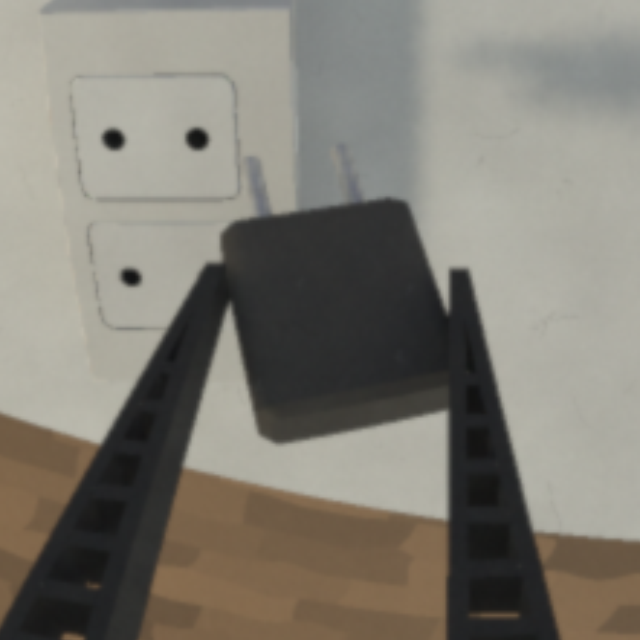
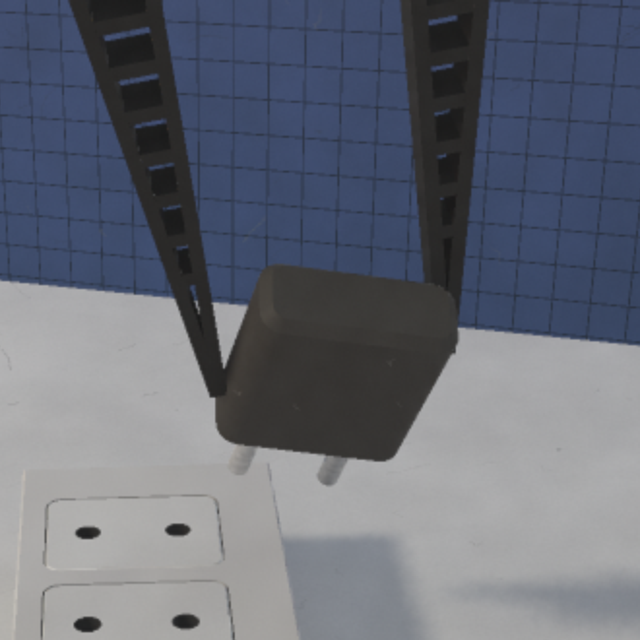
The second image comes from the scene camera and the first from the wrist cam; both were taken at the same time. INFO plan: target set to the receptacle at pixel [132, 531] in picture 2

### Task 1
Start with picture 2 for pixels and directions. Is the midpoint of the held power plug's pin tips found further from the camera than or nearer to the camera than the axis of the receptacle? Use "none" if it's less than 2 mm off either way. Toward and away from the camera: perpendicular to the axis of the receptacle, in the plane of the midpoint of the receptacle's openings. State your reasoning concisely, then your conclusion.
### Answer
Picture 2: tip at (282, 472), receptacle at (132, 531)
Picture 1: tip at (295, 154), receptacle at (155, 139)
Let g be the gap along the axis, d the offset away from picture 2's camera, and s the offset to the right in picture 2
s ≈ 31.3 mm
In picture 2 it looks 11.3 mm out along the axis: 0.86 g + 0.51 d - 0.02 s = 11.3
In picture 1 it looks -8.7 mm out along the axis: 0.4 g - 0.84 d - 0.36 s = -8.7
Solving: g = 12.2 mm, d = 2.8 mm
=> Further
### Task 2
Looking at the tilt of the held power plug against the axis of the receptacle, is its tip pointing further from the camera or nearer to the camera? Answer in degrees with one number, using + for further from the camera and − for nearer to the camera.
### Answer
29
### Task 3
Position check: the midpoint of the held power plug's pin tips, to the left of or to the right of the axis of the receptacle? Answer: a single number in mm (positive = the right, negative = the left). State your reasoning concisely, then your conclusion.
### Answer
Tip at (282, 472), receptacle at (132, 531)
Gap along the axis ≈ 12.3 mm
Pushed straight in, it lands at (281, 524)
Its miss has a component of 148.5 px to the right
Scale that way ≈ 4.75 px/mm
Offset = 148.5 / 4.75 = 31.3 mm
=> 31.3
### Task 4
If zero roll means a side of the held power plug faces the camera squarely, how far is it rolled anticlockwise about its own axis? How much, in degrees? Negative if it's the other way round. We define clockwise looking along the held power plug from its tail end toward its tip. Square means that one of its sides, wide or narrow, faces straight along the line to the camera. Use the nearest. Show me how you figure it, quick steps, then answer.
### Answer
Across its tip, its midline runs from (227, 466) to (336, 479)
Square to the camera, that would run from (231, 449) to (333, 496)
So it's rolled about 22° anticlockwise
=> 22
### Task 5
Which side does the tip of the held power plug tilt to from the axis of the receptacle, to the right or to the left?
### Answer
Left
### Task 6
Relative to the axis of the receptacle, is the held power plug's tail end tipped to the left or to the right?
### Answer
Right
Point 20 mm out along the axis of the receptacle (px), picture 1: (139, 176)
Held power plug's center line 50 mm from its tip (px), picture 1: (353, 372)
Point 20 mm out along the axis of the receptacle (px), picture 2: (130, 447)
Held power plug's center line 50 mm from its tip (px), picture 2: (348, 330)
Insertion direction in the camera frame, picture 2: [0.04, 0.88, 0.48]
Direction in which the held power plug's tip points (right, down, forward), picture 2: [-0.15, 0.53, 0.83]
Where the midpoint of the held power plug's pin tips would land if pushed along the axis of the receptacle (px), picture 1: (296, 133)
